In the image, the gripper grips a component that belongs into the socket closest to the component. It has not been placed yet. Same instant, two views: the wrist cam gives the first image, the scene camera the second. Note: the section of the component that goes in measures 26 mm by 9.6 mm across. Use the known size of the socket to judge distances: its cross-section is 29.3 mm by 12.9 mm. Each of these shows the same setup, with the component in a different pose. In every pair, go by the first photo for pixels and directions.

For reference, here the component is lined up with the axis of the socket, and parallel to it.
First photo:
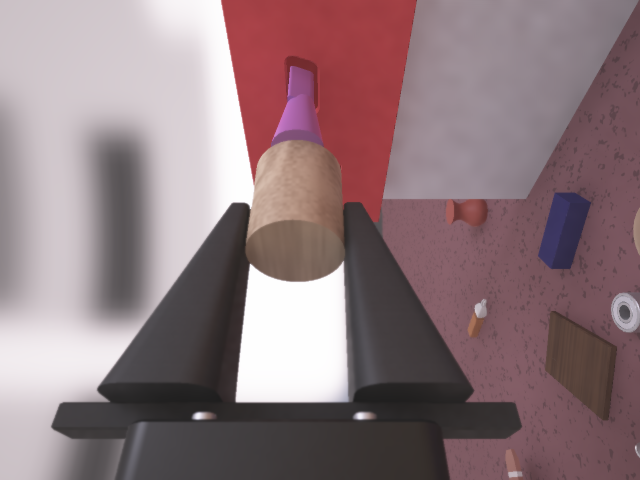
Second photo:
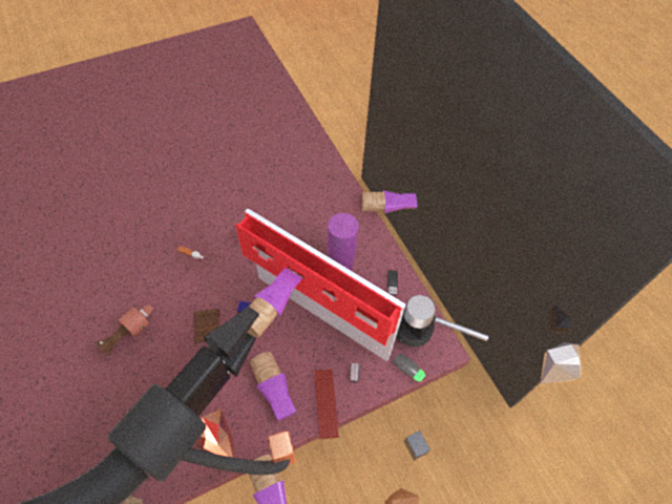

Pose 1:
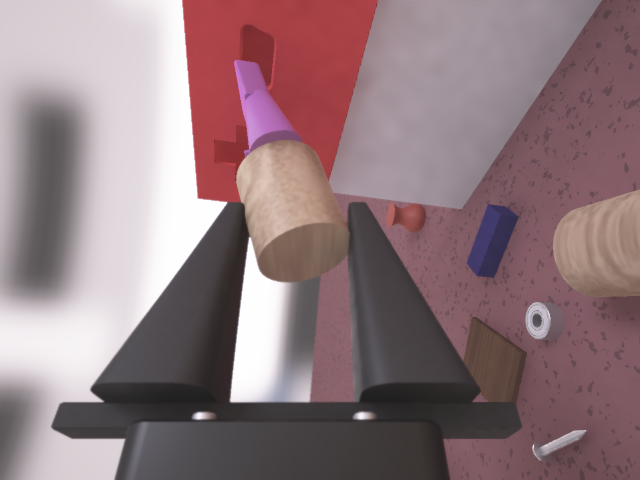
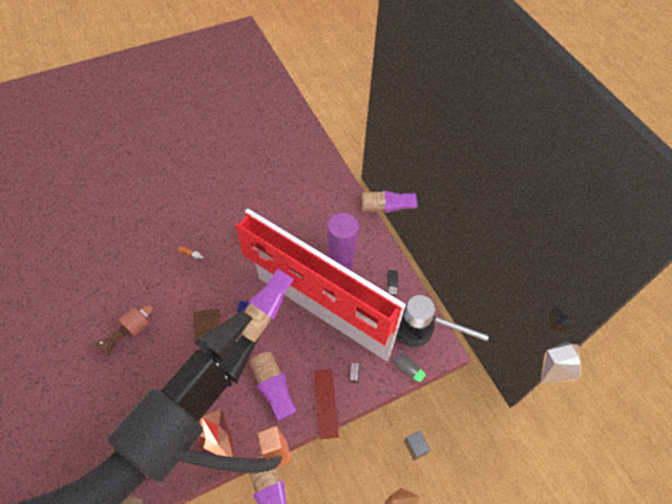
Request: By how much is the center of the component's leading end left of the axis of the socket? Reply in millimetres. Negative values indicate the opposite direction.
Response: 1
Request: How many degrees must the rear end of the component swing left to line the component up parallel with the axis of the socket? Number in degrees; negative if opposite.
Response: 17.4
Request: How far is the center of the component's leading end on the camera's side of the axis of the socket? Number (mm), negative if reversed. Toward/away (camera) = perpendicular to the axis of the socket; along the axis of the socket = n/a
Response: -6
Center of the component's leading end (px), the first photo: (249, 85)
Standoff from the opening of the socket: 8 mm

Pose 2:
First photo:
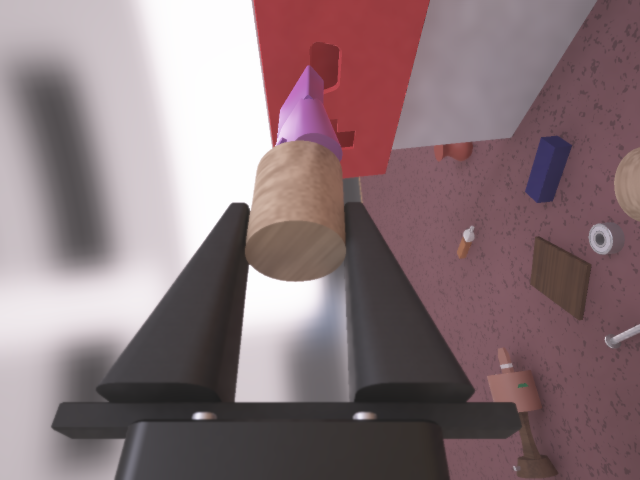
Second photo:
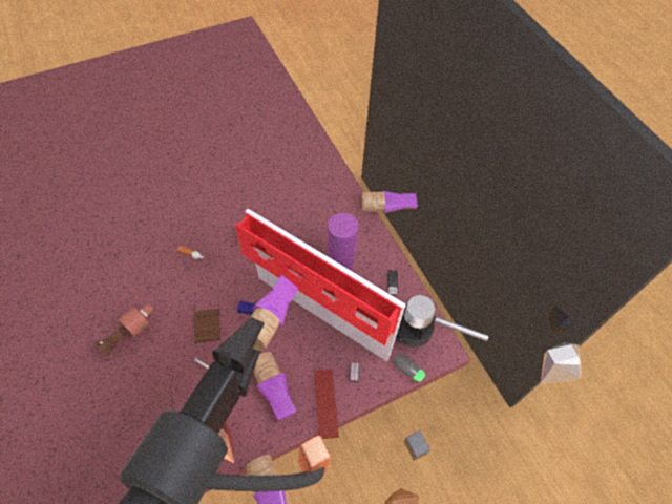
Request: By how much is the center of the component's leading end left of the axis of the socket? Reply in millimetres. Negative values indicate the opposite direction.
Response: 12
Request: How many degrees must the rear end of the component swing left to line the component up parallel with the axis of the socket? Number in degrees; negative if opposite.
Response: -6.1
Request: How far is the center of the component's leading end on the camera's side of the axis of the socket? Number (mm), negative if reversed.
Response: 8
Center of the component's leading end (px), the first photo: (302, 92)
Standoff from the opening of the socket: 21 mm

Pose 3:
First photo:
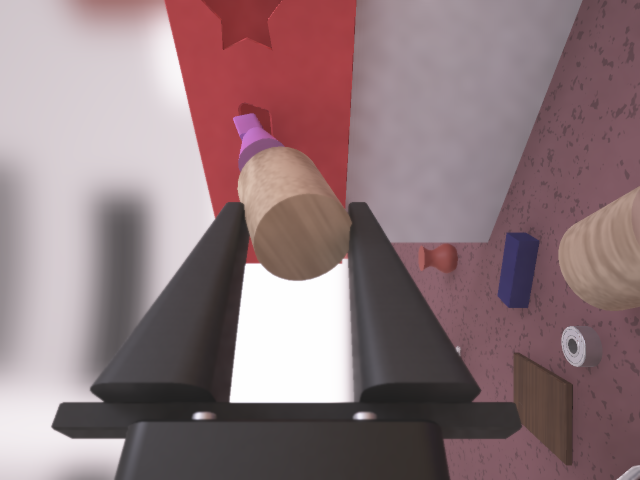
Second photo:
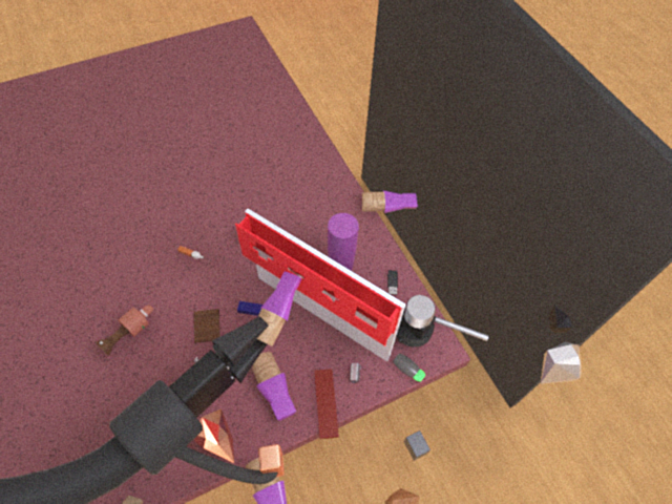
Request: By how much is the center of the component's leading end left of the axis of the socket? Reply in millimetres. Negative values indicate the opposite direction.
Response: 0
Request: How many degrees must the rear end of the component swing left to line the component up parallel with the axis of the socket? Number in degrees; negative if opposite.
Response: 13.8
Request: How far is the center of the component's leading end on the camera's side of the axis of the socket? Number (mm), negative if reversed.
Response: 1
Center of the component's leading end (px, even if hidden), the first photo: (255, 136)
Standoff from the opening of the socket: 3 mm

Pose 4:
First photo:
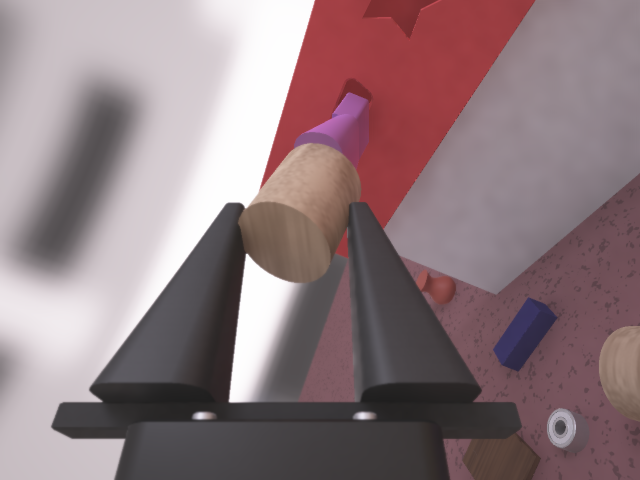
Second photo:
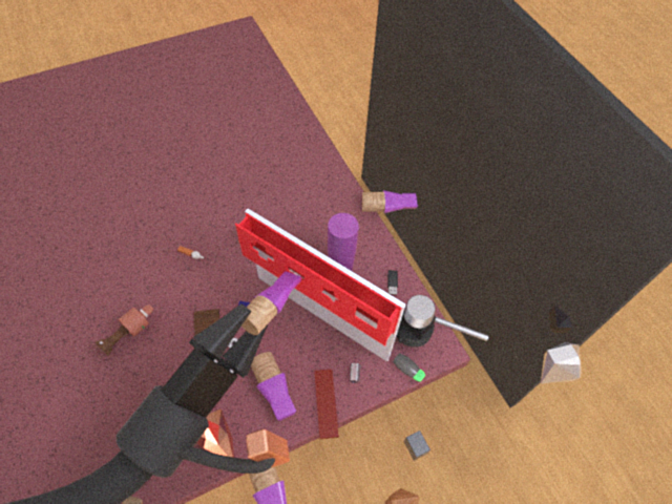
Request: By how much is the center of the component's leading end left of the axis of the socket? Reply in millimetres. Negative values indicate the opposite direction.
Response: -5
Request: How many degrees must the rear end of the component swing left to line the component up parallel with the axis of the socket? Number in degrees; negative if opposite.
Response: -7.5
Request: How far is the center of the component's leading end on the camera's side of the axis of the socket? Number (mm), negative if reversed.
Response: -1
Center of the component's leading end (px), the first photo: (359, 120)
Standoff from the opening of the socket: 2 mm
